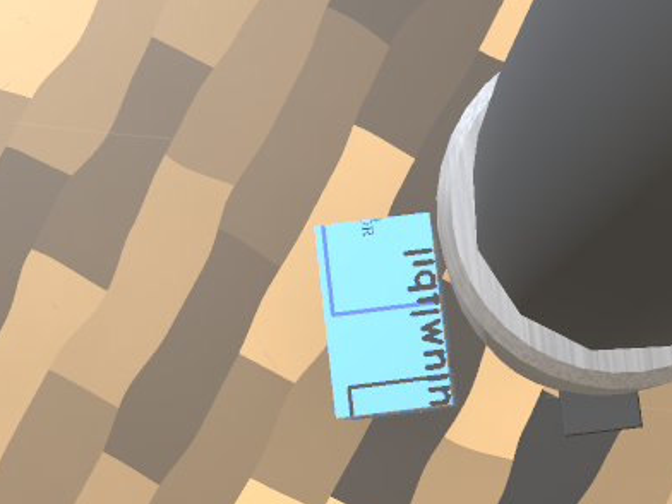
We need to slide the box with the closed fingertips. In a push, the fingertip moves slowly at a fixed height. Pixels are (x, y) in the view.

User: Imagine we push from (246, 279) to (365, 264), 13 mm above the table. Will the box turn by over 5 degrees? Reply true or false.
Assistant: true
